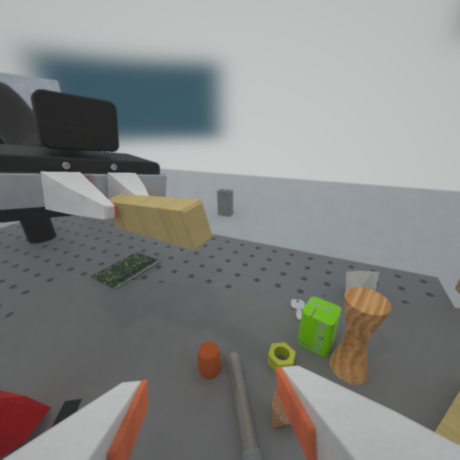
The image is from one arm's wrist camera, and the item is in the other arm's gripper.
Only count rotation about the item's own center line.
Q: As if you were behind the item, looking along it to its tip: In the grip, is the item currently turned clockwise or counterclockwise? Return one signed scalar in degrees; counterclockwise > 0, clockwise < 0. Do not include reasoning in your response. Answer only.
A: -19
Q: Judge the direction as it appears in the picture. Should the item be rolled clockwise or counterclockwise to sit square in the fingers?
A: Clockwise
